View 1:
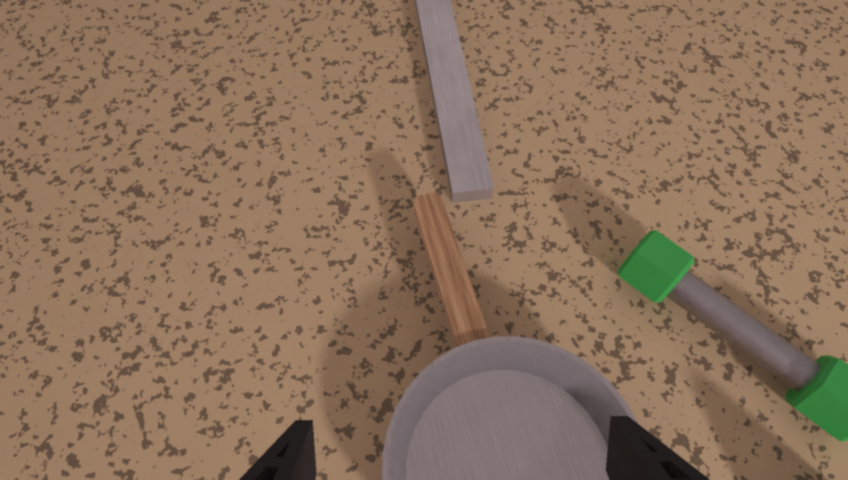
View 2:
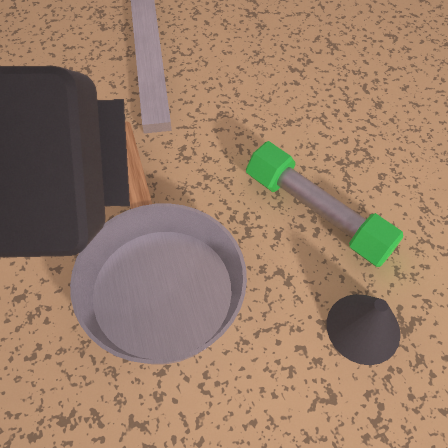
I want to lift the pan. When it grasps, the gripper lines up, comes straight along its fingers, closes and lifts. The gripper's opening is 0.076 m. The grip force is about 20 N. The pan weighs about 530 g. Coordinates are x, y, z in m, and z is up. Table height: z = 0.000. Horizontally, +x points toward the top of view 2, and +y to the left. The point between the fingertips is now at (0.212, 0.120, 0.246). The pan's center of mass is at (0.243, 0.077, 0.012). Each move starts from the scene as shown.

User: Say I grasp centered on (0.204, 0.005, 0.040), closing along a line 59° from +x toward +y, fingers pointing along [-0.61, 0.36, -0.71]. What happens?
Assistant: It swings in the fingers, since they grip too far from its center of mass.

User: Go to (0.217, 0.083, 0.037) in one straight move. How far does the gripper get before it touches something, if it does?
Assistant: All the way
